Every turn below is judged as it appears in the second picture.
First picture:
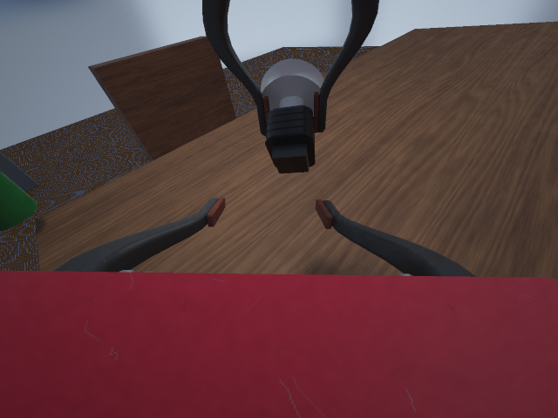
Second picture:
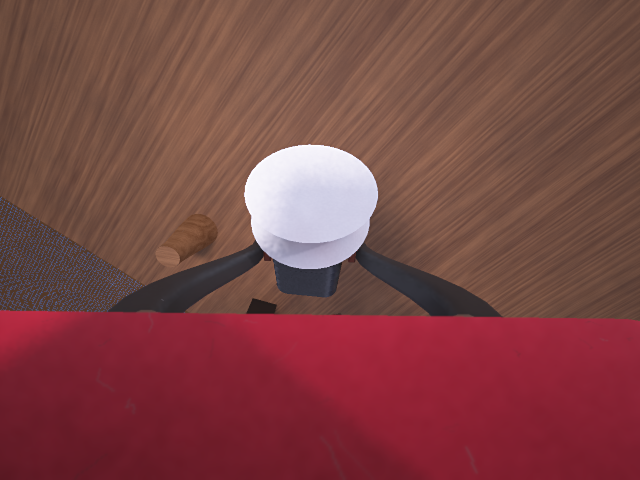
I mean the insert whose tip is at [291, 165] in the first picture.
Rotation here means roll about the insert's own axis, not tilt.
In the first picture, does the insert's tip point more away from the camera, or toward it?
Toward

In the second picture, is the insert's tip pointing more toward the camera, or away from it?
Away

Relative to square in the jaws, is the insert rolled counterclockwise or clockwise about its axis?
Clockwise
